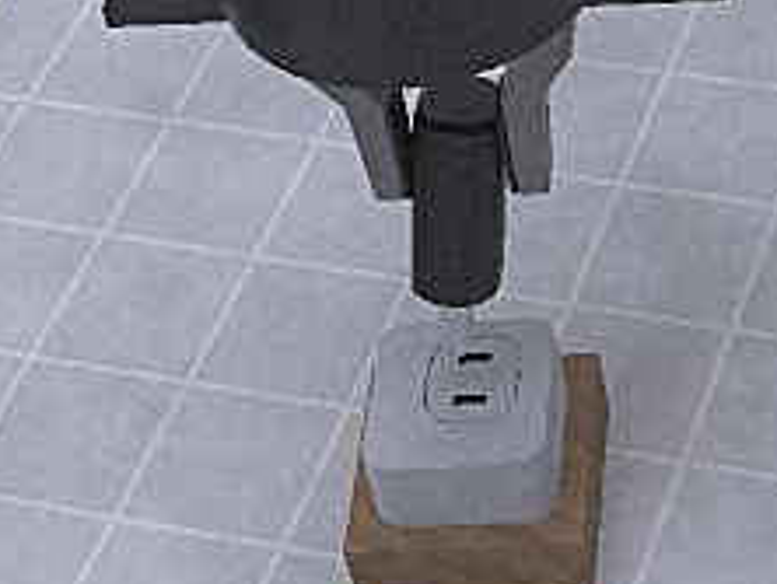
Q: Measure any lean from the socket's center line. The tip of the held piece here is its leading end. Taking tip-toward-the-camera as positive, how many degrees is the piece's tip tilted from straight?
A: 14 degrees
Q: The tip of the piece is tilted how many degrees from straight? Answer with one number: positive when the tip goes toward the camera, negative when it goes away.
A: +14°
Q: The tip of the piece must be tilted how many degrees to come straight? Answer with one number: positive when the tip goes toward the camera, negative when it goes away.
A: -14°
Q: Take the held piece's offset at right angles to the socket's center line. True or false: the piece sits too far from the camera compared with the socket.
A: True
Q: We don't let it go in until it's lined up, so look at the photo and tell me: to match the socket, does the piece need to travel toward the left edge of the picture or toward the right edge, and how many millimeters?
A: Toward the right edge, 1.5 mm
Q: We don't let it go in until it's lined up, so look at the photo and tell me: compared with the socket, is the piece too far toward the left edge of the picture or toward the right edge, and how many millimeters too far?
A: Toward the left edge, 1.5 mm
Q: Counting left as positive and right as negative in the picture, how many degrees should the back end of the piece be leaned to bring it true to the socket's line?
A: 13°
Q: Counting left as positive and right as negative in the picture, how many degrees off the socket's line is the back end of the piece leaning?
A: -13°
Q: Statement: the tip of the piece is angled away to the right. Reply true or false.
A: false
